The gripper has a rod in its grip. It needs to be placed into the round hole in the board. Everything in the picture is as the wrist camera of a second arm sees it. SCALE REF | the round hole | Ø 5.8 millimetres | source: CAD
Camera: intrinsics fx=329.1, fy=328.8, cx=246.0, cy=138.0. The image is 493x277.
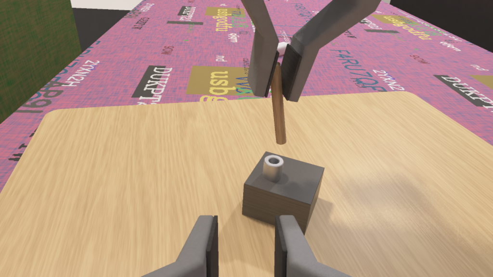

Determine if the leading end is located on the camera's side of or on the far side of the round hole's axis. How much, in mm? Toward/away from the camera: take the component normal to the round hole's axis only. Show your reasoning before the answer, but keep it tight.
Leading end at (281, 141), round hole at (273, 160)
Gap along the axis ≈ 14.1 mm
Pushed straight in, it lands at (278, 162)
Its miss has a component of 1.8 px towards the camera
Scale that way ≈ 1.06 px/mm
Offset = 1.8 / 1.06 = 1.7 mm
So: Camera's side, 1.7 mm
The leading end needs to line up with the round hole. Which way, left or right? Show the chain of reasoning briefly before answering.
Leading end at (281, 141), round hole at (273, 160)
Gap along the axis ≈ 14.1 mm
Pushed straight in, it lands at (278, 162)
Its miss has a component of 4.8 px right
Scale that way ≈ 1.82 px/mm
Offset = 4.8 / 1.82 = 2.6 mm
So: Left
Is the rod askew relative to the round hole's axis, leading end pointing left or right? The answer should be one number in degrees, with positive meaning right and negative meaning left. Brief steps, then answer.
Leading end at (281, 141)
30 mm back along its center line: (276, 91)
If it were straight, that would be at (288, 89)
The difference has a component of 11.1 px left
At about 2.11 px/mm, that's 11.1 / 2.11 = 5.3 mm
Its back end leans asin(5.3 / 30) = 10° that way, so its leading end points right
So: 10
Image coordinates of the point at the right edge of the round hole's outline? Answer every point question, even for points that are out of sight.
(279, 161)
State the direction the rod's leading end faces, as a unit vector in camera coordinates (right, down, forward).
[0.13, 0.80, 0.58]
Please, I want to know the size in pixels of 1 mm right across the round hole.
1.8
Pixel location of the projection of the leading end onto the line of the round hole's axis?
(276, 139)
